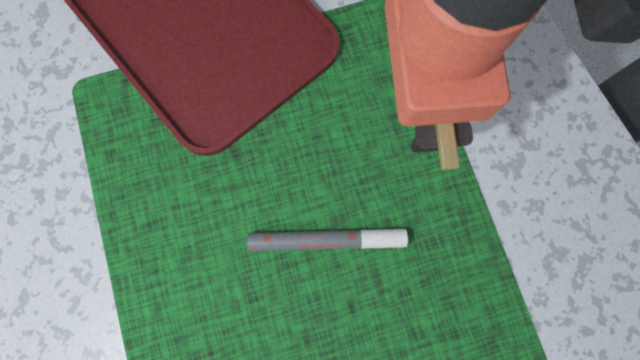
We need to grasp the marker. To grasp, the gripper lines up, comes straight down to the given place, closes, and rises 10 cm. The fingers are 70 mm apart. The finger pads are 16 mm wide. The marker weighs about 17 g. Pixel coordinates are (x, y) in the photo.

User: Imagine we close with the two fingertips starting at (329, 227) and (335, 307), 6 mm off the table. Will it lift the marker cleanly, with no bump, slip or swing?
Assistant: Yes.
